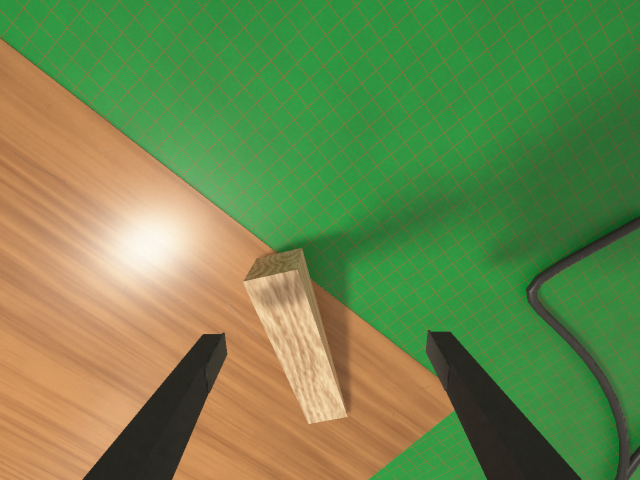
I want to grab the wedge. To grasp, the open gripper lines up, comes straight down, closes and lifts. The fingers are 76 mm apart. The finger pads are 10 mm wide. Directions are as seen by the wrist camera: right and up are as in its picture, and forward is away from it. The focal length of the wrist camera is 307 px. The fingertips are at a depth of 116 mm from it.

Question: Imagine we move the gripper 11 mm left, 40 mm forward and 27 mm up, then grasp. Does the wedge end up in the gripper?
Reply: Yes

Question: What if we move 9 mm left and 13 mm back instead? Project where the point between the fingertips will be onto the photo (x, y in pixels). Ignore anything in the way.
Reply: [301, 355]

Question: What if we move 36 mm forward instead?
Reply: [324, 317]

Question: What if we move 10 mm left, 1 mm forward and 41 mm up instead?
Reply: [299, 233]

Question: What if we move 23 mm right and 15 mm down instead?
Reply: [387, 383]
